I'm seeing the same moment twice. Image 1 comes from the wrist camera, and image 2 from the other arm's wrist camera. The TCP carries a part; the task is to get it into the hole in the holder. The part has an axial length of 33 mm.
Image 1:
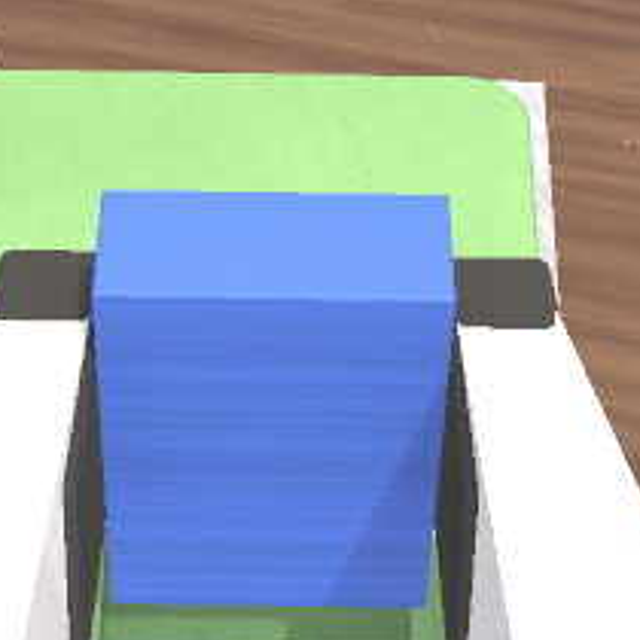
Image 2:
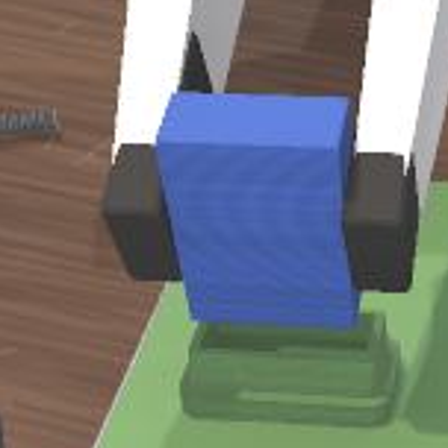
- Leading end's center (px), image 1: (269, 554)
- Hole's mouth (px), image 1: (256, 585)
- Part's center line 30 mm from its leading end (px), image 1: (274, 270)
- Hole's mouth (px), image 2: (288, 330)
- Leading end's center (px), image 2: (278, 300)
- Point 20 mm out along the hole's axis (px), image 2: (278, 211)
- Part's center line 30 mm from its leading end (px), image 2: (254, 134)
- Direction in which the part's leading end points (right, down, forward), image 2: [0.06, 0.65, 0.75]
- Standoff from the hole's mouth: 5.1 mm
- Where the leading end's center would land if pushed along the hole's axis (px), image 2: (281, 329)
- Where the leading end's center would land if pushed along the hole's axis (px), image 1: (269, 585)
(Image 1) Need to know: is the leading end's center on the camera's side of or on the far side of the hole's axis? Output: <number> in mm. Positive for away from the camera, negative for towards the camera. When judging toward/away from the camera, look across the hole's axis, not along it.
0.0
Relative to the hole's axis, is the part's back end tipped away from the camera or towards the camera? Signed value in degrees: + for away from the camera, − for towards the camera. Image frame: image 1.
+10.3
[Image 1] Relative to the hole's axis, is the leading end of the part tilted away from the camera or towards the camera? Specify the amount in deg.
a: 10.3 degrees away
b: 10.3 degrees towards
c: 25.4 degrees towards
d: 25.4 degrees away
b
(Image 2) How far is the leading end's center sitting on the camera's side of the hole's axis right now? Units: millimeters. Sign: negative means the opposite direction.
-0.3
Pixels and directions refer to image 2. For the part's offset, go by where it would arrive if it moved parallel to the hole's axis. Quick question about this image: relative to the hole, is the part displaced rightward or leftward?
It's displaced leftward.
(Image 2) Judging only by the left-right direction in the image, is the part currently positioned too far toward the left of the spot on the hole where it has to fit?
Yes
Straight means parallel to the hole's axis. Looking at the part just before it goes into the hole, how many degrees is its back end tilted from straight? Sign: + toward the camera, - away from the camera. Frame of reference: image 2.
+10.1°
